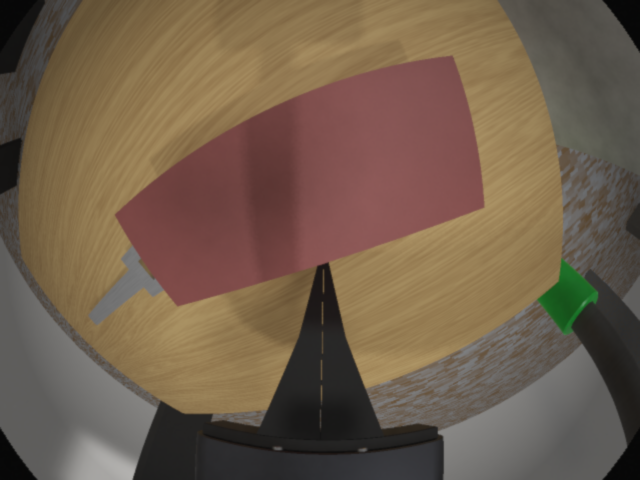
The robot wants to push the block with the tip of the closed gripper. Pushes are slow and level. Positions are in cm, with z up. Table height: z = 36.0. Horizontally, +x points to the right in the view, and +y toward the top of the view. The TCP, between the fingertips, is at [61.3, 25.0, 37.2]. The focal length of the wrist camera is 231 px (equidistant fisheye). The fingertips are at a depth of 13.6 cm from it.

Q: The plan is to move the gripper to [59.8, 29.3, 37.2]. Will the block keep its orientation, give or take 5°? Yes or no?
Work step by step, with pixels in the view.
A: The push goes from [323, 262] to [296, 190].
In the view, it goes mostly up.
The center of mass is at [284, 184]. Projected to the push's height, it's at [288, 177].
The push's line passes through the center of mass.
Pushing up, through the center of mass, slides it with almost no turn.
Answer: Yes

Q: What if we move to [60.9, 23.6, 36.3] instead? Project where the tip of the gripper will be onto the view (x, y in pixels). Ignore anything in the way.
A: [317, 271]

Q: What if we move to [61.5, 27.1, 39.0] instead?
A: [328, 244]
